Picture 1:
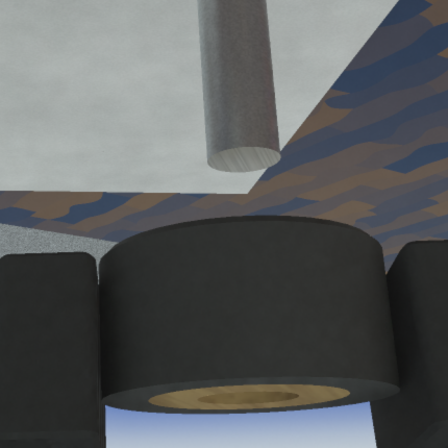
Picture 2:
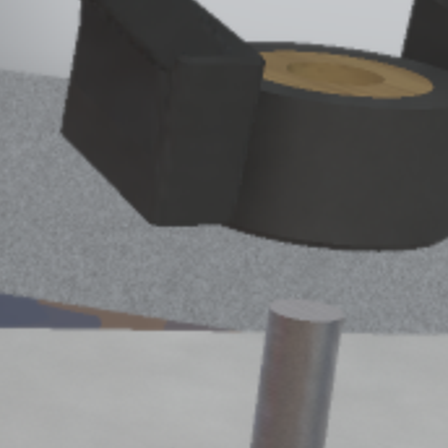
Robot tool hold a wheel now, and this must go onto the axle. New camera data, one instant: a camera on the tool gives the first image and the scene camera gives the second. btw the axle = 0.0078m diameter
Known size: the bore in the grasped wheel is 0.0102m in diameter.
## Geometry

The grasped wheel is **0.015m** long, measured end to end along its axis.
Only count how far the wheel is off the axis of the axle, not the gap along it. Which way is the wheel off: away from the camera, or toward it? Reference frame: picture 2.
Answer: away

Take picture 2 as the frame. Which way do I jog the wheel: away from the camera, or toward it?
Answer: toward
